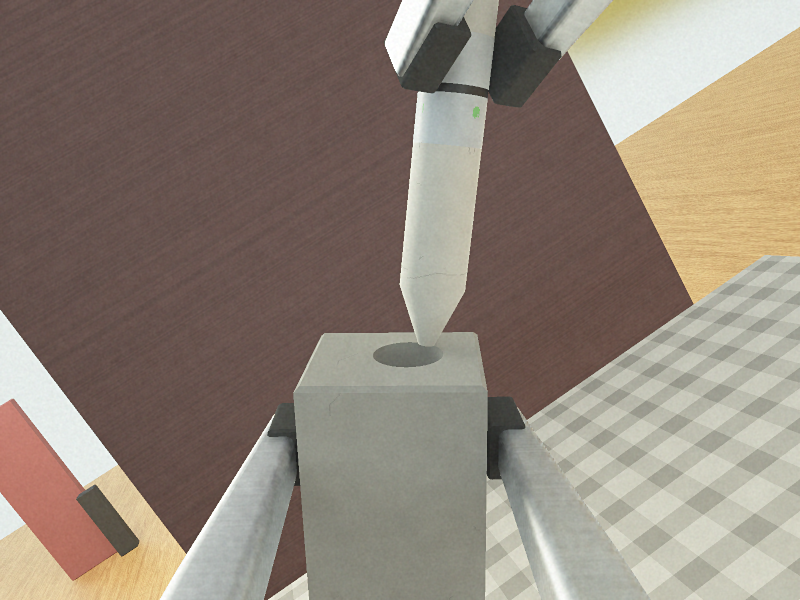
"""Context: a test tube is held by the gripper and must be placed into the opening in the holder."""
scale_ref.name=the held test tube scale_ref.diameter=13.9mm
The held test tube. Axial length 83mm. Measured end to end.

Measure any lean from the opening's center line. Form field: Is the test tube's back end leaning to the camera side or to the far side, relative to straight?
The back end leans 5° to the far side.
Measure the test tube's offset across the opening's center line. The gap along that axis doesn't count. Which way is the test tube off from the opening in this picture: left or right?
right
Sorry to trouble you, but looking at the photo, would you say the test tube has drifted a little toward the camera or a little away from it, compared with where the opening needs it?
away
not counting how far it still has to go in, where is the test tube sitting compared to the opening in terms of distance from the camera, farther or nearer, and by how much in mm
farther, 5 mm
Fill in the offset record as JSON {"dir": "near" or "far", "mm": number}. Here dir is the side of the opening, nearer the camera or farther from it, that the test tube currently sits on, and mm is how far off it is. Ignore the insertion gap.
{"dir": "far", "mm": 5}
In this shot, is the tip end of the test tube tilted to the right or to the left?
It's tilted to the left.
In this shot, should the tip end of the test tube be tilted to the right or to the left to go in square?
It should be tilted to the right.
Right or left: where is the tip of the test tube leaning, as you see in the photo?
left
